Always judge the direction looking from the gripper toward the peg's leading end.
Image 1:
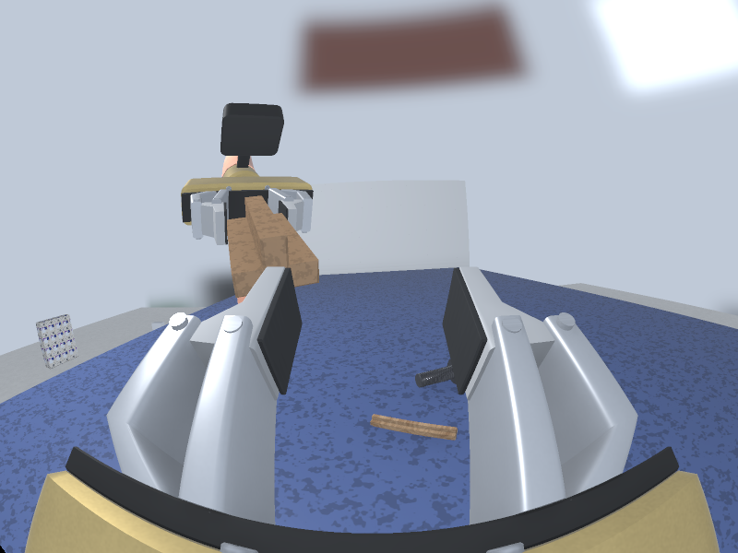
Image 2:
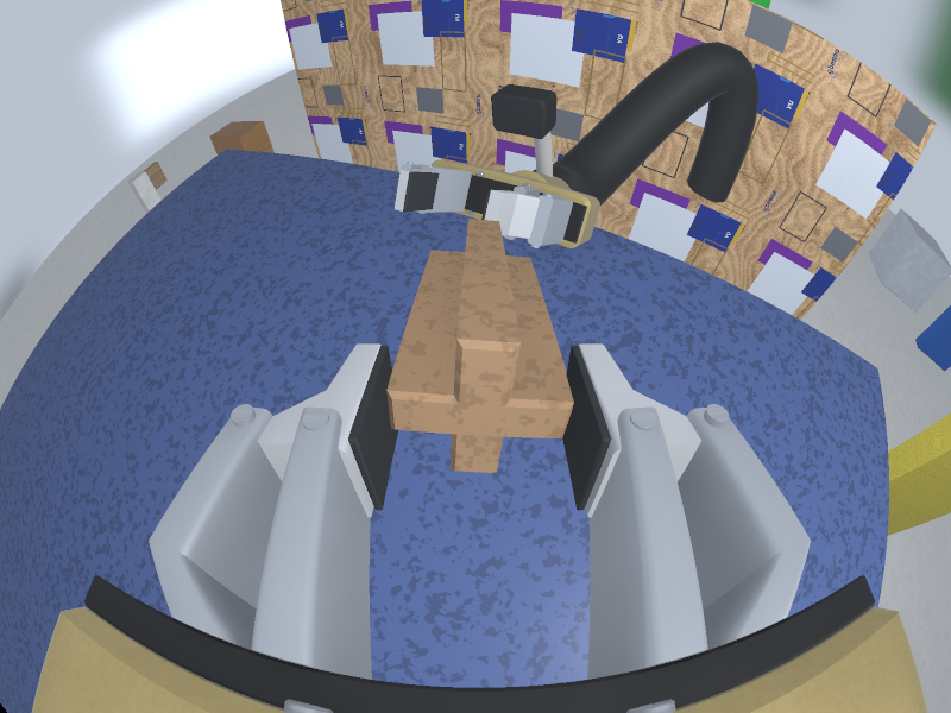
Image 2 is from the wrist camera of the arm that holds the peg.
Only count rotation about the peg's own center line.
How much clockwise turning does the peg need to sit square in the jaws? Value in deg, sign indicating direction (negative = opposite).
-5

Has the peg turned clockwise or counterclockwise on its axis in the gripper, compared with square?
Clockwise
